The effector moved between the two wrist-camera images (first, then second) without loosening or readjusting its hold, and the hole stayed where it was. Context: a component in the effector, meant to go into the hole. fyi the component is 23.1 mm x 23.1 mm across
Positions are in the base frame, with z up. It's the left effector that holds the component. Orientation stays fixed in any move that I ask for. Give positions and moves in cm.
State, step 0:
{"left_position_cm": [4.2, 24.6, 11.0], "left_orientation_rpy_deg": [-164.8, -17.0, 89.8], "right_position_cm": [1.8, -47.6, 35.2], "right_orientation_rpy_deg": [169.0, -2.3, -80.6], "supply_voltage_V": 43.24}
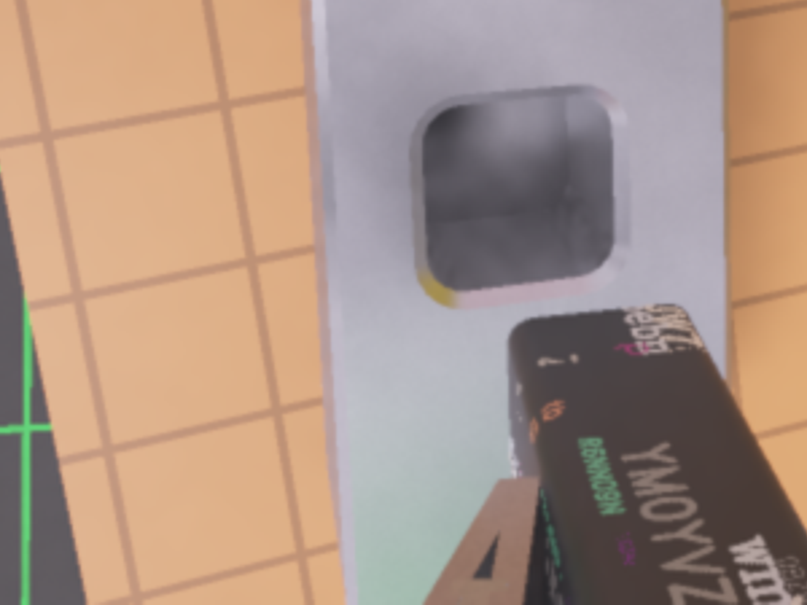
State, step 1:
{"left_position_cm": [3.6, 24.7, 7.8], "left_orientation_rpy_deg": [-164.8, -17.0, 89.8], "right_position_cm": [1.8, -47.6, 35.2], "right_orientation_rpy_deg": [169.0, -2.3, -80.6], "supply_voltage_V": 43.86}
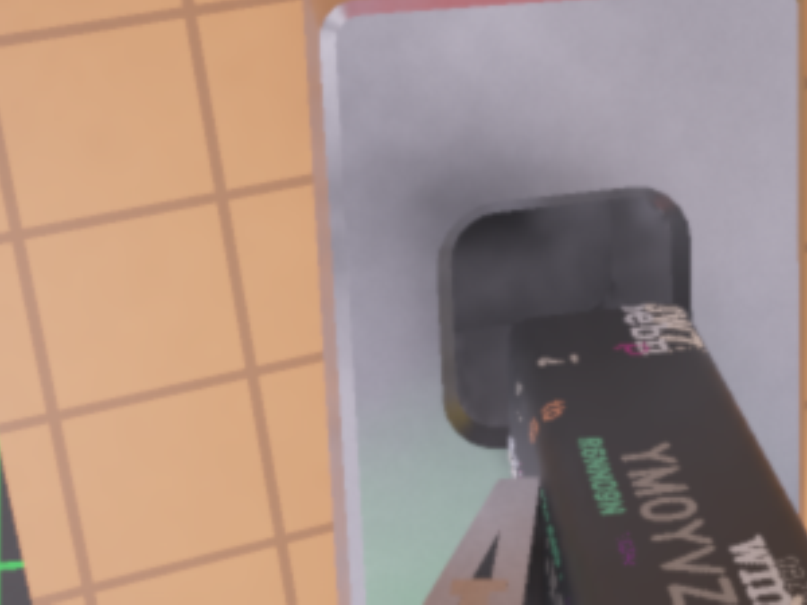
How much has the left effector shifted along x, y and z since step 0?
[-0.6, 0.1, -3.2]
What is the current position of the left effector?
[3.6, 24.7, 7.8]
